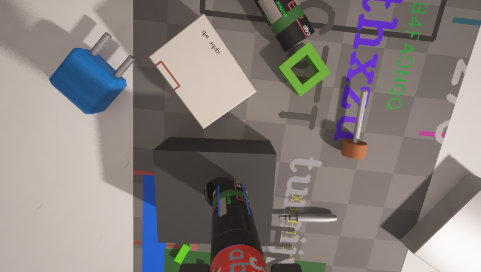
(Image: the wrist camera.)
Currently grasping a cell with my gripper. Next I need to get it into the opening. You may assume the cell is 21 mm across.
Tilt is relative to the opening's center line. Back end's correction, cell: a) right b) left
b

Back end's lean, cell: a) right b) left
a

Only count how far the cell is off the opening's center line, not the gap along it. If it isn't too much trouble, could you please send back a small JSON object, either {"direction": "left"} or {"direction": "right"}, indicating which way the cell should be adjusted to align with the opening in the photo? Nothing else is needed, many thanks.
{"direction": "left"}

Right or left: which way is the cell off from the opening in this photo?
It's off to the right.

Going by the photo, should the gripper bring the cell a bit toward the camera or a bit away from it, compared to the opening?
A bit away from the camera, 1.5 mm.

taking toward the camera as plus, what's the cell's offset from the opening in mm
+1.5 mm

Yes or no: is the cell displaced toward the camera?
Yes
